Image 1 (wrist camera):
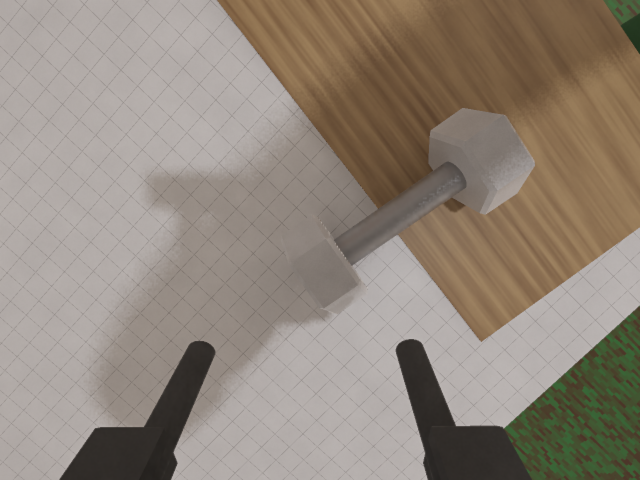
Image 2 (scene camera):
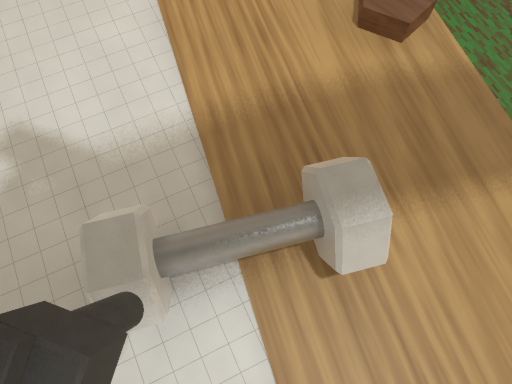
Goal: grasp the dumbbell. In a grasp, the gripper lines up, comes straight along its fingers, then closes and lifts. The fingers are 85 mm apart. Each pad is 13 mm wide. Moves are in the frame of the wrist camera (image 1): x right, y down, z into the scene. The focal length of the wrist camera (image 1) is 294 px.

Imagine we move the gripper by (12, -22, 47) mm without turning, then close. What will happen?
The fingers miss it, and close on air.
